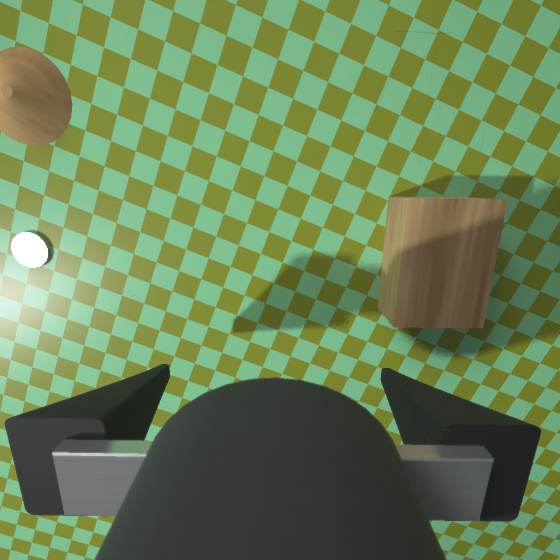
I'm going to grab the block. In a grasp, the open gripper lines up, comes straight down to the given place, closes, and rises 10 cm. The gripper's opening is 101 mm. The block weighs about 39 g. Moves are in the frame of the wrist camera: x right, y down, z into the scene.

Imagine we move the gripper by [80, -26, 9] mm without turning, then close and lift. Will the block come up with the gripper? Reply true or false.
true

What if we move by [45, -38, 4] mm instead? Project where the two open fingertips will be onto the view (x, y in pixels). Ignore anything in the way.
[265, 290] and [471, 293]

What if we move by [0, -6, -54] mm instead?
[112, 397] and [433, 402]
